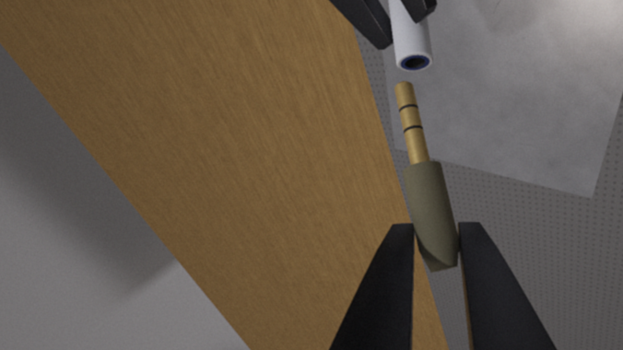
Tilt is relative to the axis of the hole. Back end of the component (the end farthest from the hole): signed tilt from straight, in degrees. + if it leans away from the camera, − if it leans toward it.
-5°
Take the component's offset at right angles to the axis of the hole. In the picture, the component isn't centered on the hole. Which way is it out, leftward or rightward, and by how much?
Leftward, 5 mm
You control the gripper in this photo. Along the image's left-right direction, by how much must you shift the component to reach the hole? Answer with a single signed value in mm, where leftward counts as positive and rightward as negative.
-5 mm
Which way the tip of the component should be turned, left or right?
It should be turned to the right.
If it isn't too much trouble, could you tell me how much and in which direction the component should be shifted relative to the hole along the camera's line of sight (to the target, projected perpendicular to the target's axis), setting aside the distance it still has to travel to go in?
4 mm toward the camera
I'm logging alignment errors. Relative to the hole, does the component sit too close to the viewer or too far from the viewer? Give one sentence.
It sits too far from the viewer.
